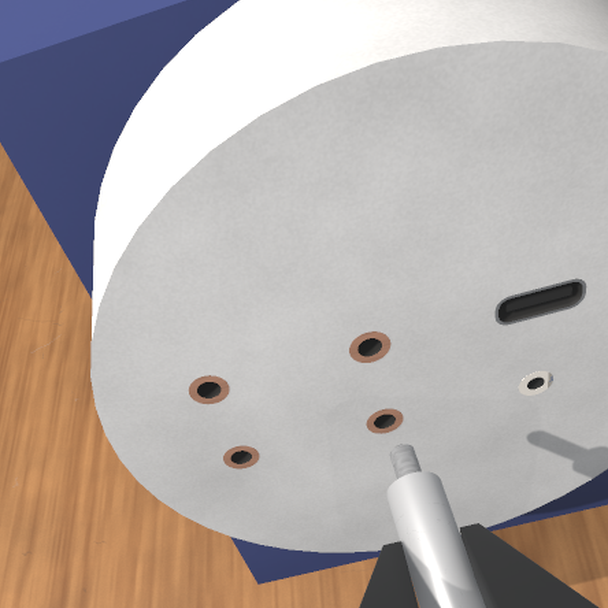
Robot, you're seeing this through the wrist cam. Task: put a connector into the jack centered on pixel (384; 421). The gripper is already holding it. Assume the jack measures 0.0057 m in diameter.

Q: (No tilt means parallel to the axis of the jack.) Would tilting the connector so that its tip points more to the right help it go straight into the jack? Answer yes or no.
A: yes
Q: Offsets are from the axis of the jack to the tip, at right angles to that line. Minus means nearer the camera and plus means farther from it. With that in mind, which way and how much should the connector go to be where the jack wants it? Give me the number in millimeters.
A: +19.5 mm
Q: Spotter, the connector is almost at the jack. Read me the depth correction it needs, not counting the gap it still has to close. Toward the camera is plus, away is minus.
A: -19.5 mm
